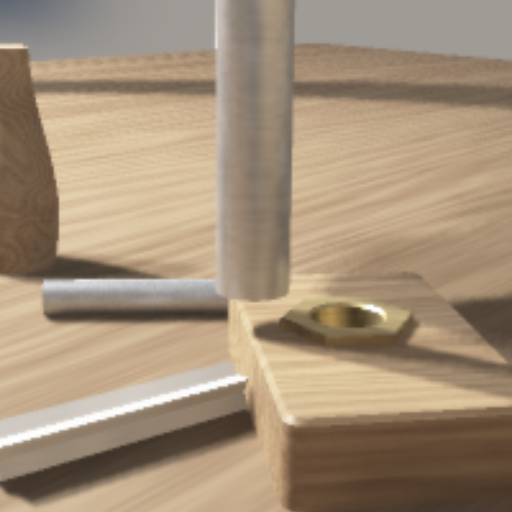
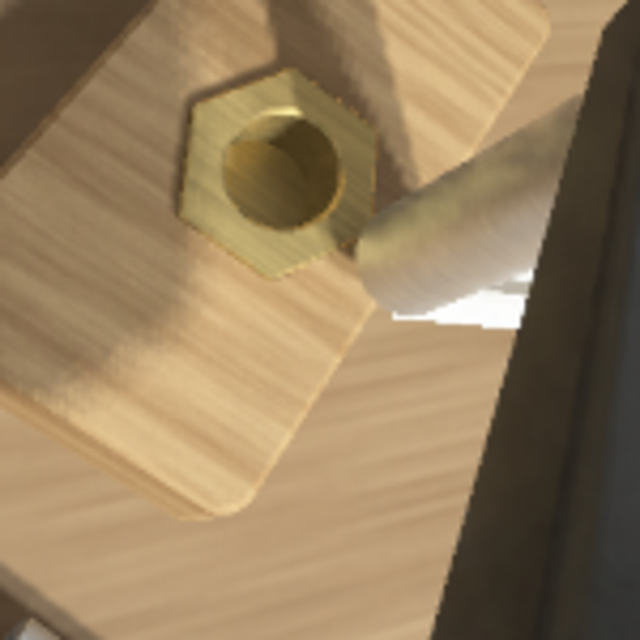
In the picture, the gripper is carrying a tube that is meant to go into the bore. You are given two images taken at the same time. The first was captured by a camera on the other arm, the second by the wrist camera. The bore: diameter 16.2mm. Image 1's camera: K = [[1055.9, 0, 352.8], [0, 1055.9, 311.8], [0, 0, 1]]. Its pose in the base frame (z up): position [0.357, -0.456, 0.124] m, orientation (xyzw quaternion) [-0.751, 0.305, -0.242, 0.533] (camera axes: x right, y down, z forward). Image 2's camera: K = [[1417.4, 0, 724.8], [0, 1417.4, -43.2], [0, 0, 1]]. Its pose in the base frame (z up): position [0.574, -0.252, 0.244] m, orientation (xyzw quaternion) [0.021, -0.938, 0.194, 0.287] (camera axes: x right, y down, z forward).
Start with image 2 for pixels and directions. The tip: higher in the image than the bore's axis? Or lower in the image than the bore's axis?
Lower
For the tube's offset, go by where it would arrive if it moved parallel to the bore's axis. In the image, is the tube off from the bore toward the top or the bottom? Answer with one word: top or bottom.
bottom
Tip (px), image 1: (253, 290)
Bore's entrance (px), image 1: (347, 314)
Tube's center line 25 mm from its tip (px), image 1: (254, 175)
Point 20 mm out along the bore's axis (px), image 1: (350, 226)
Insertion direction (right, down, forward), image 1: [-0.04, 0.95, 0.31]
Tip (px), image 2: (411, 258)
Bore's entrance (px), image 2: (284, 169)
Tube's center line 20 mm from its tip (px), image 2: (470, 229)
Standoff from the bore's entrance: 5.7 mm
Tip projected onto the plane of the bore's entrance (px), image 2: (396, 266)
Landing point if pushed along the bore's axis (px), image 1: (253, 315)
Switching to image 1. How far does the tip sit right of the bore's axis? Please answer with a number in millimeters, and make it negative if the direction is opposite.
-20.6
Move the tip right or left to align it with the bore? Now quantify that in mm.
20.6 mm right
